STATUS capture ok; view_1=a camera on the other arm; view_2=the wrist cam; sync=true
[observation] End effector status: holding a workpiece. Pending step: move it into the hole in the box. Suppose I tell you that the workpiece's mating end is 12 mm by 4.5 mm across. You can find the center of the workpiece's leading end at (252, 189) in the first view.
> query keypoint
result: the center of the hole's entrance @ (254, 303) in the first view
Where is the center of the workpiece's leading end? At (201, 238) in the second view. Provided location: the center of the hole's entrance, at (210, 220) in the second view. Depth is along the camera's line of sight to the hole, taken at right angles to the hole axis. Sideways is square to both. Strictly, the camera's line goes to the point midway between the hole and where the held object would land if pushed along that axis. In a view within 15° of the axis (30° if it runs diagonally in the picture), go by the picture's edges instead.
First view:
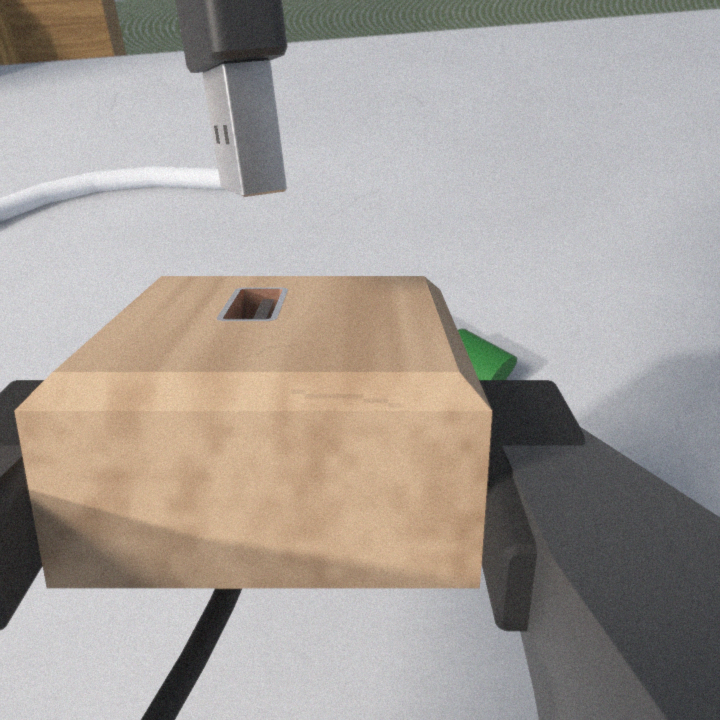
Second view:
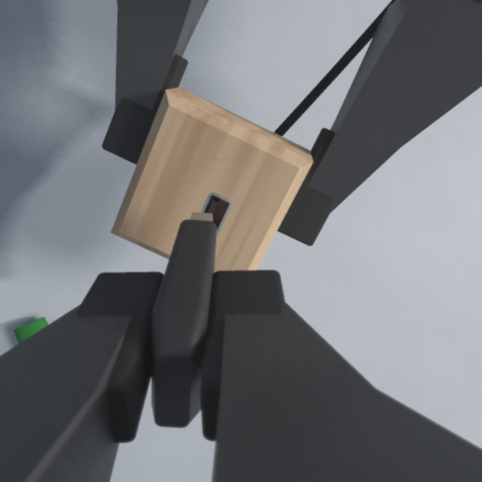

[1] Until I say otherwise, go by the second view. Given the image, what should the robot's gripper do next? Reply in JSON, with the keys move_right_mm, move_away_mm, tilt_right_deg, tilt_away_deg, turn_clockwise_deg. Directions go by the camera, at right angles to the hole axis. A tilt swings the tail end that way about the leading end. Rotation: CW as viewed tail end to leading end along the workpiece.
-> {"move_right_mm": 0.3, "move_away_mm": -0.4, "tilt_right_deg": -6, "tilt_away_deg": 0, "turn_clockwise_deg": 20}

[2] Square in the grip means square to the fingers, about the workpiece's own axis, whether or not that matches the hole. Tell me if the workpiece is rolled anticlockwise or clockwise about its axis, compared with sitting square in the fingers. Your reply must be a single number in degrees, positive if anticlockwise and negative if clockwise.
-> -5
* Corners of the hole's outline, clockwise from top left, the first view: (241, 289), (282, 289), (270, 319), (221, 319)
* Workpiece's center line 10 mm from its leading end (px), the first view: (237, 86)
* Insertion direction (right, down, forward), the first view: [0.00, 0.94, 0.34]
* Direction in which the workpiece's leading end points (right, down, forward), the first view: [0.10, 0.94, 0.34]
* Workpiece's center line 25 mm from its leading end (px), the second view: (191, 293)
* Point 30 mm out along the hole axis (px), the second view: (187, 269)
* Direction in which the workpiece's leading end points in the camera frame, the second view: [-0.01, -0.38, 0.92]
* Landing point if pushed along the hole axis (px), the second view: (208, 221)
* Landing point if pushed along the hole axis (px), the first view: (257, 302)
